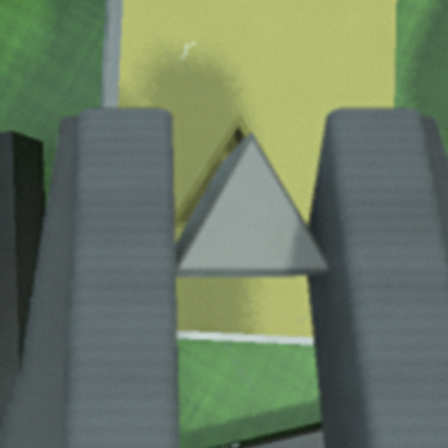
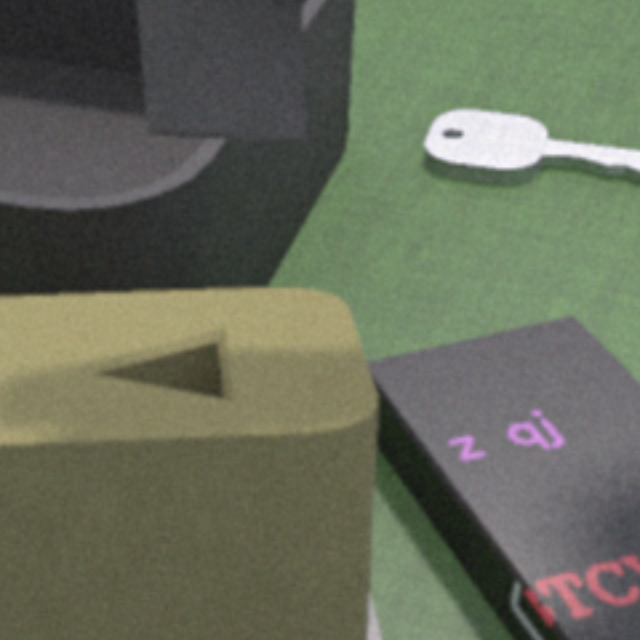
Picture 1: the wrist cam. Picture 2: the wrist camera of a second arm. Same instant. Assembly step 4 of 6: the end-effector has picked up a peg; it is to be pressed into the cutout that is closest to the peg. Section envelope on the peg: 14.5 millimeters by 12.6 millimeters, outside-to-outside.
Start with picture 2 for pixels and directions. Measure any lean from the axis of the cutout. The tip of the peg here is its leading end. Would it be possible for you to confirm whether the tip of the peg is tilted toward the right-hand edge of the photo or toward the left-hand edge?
It is tilted toward the right-hand edge.

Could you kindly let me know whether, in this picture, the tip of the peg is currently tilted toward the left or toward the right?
The tip is tilted toward the right.

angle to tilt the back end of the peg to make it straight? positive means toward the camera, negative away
+1.9°

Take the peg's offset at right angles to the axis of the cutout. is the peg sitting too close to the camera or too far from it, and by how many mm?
too close to the camera, 3.0 mm

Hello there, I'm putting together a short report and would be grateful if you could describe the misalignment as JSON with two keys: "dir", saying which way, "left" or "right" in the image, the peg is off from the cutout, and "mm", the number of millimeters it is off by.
{"dir": "right", "mm": 6.9}

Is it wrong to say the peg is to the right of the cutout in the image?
No
